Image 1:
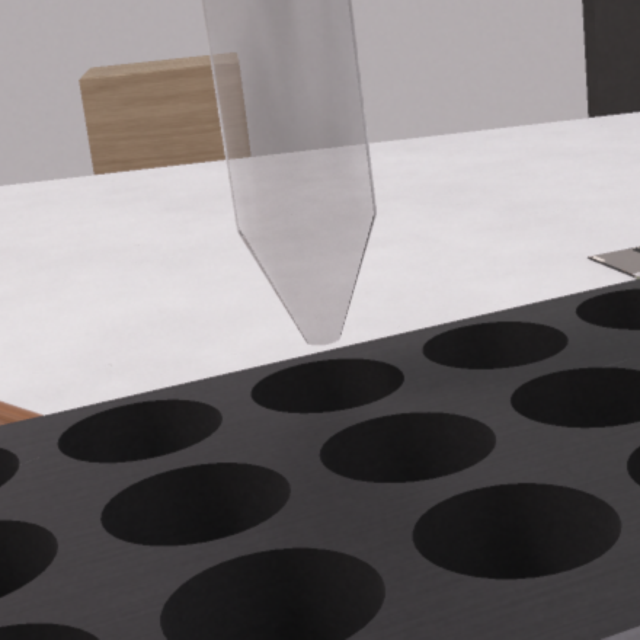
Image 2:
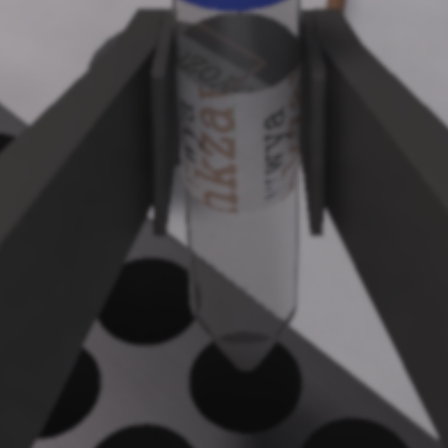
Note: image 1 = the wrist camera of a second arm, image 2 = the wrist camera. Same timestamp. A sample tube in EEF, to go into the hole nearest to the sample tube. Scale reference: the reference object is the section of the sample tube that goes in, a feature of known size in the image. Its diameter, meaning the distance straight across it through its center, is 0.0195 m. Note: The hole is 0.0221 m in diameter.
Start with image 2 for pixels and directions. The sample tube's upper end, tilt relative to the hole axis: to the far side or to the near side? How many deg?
Far side, 1 deg

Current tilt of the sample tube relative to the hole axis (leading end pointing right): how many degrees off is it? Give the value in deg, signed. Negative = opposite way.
+1
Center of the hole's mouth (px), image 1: x=327, y=384
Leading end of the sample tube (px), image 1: x=323, y=339
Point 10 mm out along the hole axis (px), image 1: x=320, y=317
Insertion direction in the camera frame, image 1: [0.09, 0.96, 0.27]
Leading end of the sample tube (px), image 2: x=246, y=359
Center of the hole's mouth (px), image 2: x=245, y=380
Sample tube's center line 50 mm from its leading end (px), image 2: x=241, y=169
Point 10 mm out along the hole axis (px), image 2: x=245, y=348
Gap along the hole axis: 7 mm
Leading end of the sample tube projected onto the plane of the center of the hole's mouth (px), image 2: x=246, y=381
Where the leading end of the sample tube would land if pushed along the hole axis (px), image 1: x=328, y=384
